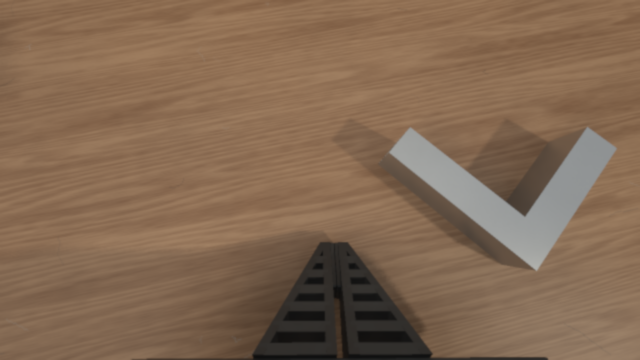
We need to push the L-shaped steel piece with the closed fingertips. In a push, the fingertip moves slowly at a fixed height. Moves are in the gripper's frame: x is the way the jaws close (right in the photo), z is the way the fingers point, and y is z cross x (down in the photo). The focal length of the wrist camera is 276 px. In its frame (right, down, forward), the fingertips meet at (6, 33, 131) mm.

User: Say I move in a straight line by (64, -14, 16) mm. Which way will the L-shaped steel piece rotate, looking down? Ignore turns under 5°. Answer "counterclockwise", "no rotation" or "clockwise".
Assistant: no rotation

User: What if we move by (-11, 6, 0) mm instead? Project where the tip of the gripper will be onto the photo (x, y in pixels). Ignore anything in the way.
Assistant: (310, 255)
